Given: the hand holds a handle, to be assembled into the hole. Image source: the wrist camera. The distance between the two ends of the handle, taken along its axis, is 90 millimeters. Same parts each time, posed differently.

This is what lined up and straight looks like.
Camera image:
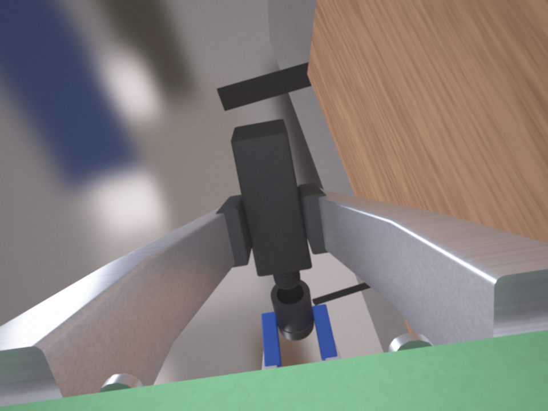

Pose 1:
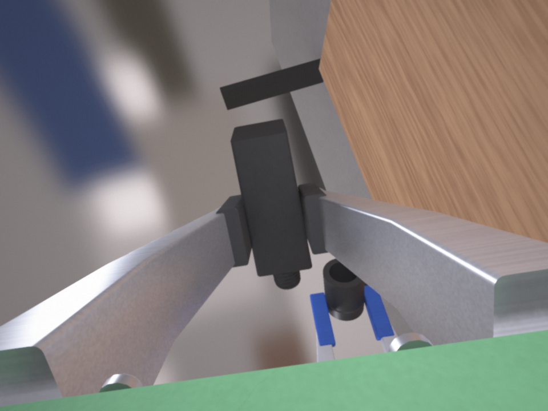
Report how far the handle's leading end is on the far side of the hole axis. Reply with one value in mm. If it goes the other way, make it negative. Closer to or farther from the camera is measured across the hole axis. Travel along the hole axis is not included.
-6.4

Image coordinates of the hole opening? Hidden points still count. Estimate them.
[343, 271]

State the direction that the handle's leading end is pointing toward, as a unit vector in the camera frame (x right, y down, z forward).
[0.16, 0.84, 0.52]

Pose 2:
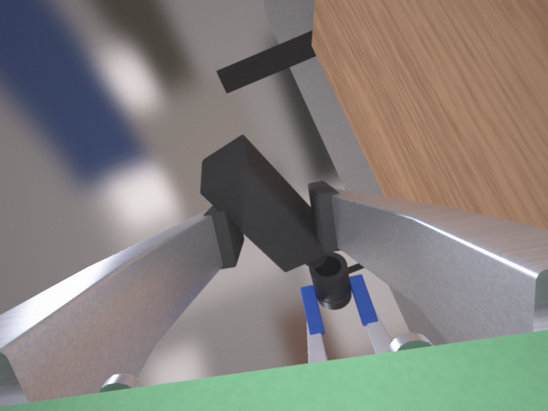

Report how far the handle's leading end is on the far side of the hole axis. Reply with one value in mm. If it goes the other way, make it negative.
0.0

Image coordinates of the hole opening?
[327, 266]

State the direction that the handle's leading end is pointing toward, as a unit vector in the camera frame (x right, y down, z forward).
[0.51, 0.54, 0.67]

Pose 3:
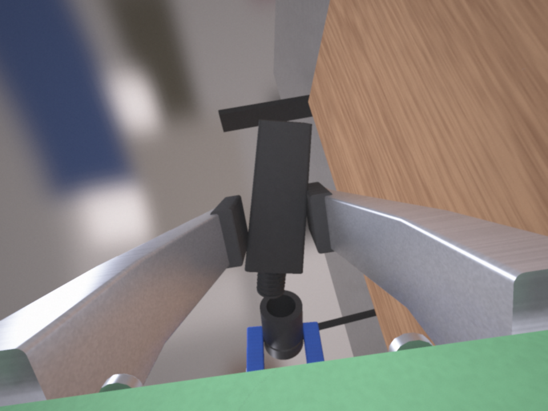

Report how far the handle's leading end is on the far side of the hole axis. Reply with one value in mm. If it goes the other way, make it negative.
1.2

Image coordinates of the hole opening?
[281, 305]

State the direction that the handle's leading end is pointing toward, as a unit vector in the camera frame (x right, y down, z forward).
[-0.07, 0.94, 0.32]

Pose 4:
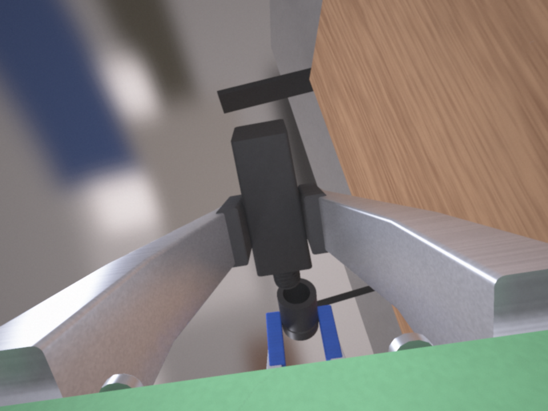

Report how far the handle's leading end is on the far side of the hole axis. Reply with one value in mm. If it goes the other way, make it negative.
-0.2

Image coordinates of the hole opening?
[296, 292]

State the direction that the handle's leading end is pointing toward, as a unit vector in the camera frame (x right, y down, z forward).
[0.16, 0.84, 0.52]

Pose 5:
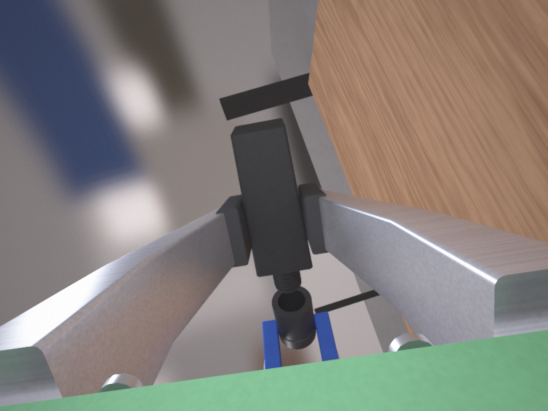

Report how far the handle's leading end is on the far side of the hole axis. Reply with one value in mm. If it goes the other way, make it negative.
-0.2

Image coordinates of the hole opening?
[291, 300]

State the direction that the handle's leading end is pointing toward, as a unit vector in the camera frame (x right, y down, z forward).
[0.17, 0.88, 0.44]

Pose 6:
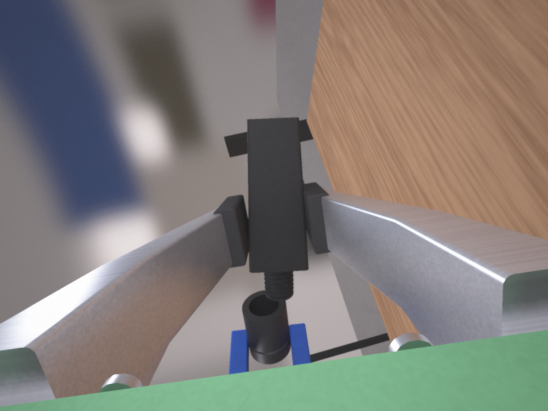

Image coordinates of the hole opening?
[263, 304]

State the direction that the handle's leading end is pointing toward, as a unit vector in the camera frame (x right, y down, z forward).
[0.04, 0.97, 0.24]

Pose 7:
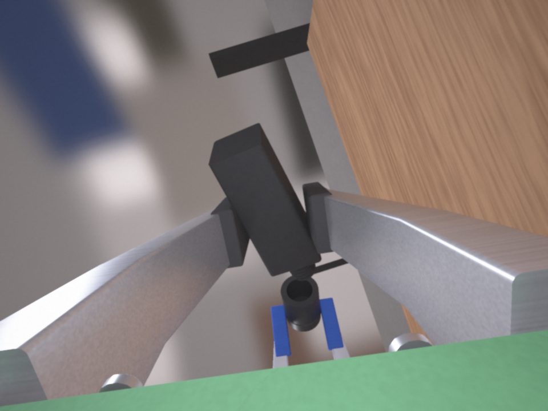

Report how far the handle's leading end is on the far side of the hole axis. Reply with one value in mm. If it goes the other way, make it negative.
1.2

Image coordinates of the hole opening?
[299, 289]

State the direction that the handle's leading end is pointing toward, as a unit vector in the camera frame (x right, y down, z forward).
[0.37, 0.72, 0.59]
